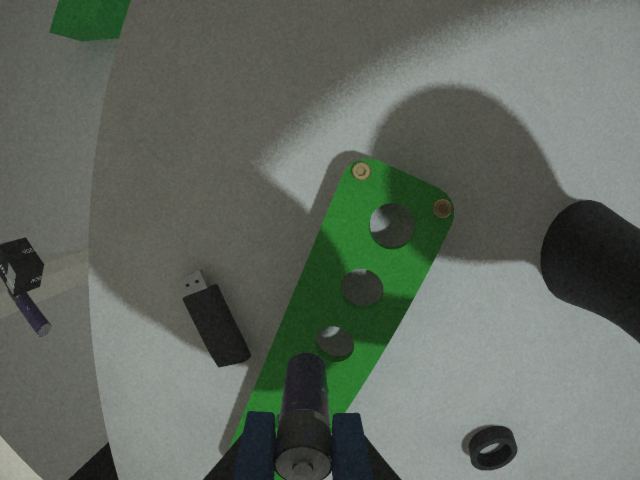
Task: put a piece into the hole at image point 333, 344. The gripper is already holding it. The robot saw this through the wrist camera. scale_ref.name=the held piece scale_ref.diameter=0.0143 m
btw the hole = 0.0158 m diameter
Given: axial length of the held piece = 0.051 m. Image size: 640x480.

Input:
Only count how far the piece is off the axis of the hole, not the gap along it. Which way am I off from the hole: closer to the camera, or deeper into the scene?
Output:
Deeper into the scene.

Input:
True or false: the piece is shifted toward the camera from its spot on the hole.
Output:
False

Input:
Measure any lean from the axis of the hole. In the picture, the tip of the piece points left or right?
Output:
left

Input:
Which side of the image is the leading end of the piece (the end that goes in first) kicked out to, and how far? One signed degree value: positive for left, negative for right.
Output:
11°

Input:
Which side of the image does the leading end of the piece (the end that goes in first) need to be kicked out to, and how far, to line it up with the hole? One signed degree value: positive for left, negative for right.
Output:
-11°

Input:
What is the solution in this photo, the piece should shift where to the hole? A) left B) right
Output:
B

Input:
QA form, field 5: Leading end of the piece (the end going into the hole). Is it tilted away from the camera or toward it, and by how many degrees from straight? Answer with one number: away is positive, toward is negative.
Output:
9°

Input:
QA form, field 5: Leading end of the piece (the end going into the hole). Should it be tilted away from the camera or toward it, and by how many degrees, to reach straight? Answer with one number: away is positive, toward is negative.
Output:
-9°
